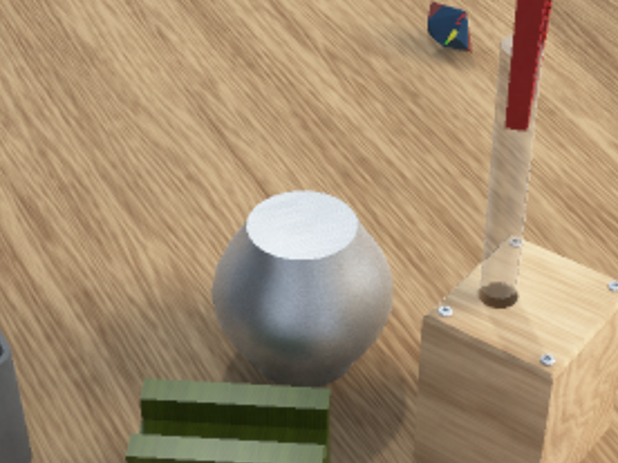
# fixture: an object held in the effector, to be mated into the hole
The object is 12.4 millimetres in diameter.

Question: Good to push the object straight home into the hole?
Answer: No. Swing the object's top 2° further from the camera, pivoting on its bottom. Then push it straight in.
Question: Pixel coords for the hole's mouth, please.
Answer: (498, 295)
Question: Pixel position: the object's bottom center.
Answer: (498, 287)
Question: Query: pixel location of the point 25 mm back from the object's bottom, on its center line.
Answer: (504, 230)
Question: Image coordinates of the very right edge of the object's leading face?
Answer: (515, 288)
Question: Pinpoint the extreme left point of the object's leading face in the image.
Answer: (482, 285)
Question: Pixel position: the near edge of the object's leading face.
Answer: (497, 298)
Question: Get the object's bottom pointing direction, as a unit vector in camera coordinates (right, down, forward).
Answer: [0.01, 0.70, 0.71]
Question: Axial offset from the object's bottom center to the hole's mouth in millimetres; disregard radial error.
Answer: 3.5 mm
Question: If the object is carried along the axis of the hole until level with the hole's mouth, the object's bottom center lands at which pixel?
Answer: (497, 295)
